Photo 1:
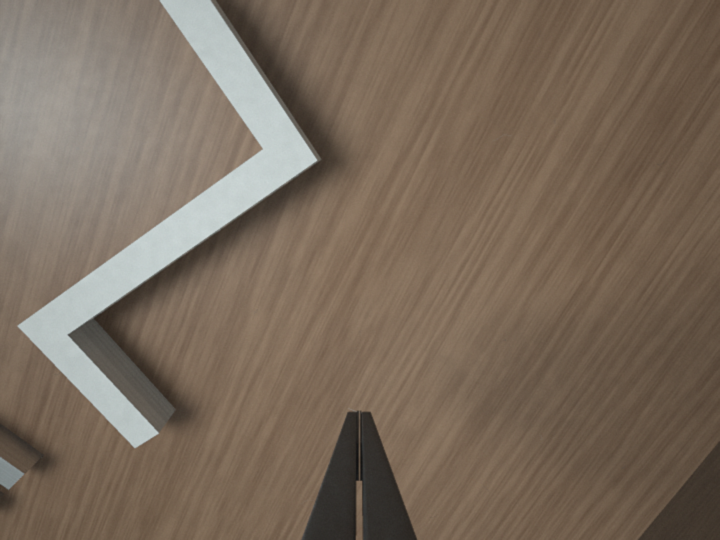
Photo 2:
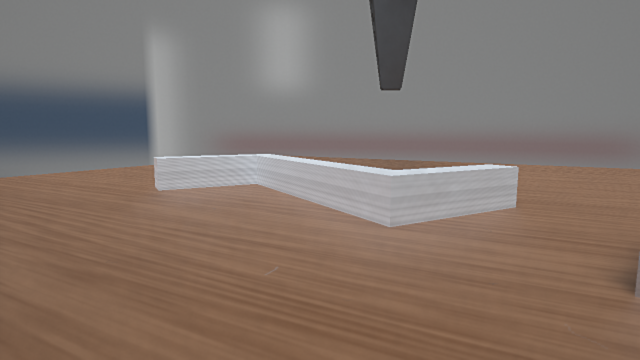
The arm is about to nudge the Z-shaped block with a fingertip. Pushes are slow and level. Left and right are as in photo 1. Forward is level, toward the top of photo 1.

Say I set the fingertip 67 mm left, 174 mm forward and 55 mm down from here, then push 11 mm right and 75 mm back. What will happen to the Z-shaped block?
It slides, and turns clockwise by about 10° (seen from above).
